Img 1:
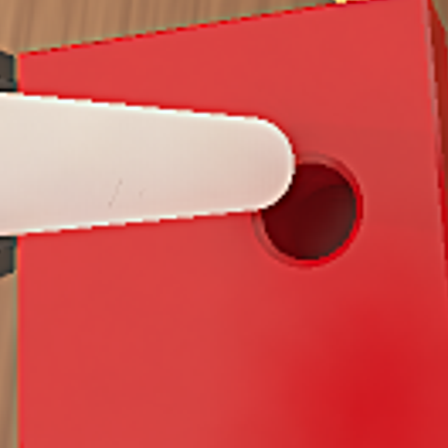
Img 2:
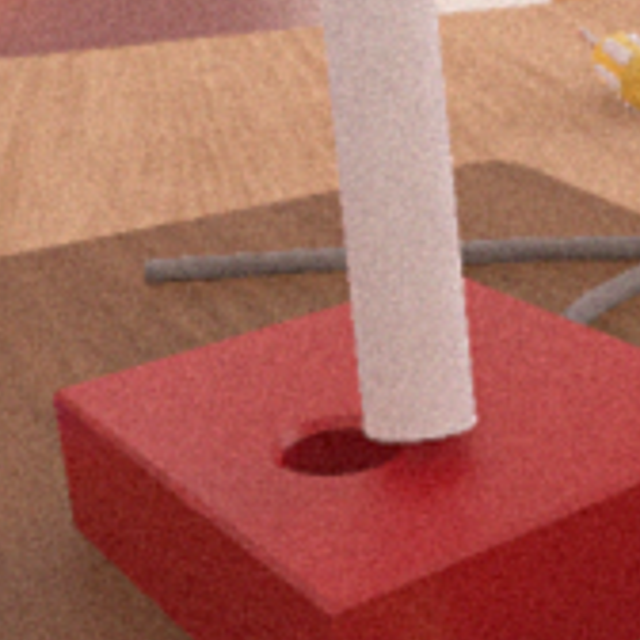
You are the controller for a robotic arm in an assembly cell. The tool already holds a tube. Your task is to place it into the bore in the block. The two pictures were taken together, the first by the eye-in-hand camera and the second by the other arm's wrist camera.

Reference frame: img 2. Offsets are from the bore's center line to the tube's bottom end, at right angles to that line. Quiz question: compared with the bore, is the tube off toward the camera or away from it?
Toward it
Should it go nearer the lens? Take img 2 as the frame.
No
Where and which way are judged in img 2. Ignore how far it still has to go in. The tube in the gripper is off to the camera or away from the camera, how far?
To the camera, 2.8 mm.
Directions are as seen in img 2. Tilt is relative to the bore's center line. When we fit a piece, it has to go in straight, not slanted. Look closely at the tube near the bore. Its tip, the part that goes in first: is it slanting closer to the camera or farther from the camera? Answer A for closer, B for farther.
A
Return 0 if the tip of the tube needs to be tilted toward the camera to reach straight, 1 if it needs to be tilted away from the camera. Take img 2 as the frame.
1
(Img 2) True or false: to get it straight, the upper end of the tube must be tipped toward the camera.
True
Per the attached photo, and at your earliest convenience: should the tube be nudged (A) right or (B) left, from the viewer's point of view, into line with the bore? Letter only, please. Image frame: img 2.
B
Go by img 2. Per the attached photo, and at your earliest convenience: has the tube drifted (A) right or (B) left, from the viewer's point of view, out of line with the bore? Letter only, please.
A
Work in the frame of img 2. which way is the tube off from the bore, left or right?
right
